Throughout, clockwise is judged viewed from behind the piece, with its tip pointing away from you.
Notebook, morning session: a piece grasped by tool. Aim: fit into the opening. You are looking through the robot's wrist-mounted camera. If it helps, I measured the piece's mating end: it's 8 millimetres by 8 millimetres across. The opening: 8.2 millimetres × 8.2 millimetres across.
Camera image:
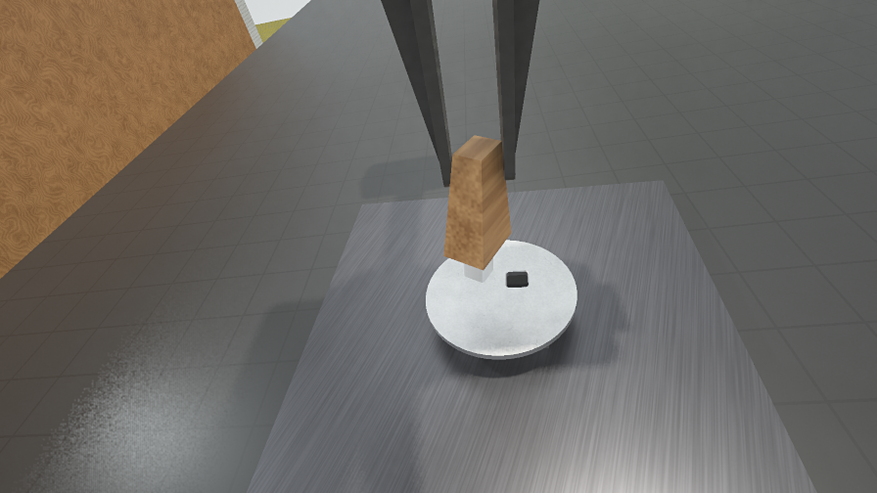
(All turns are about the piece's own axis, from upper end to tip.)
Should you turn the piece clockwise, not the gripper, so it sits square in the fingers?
no
